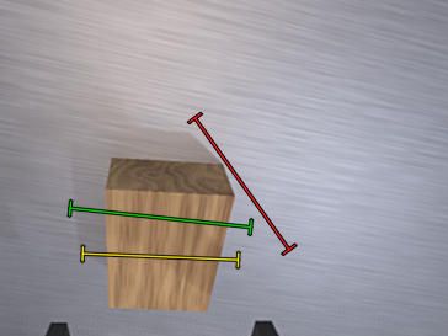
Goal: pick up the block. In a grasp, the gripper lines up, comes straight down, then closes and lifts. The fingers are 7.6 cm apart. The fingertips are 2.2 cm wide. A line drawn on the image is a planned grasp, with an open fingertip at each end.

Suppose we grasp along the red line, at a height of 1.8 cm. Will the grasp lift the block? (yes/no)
no
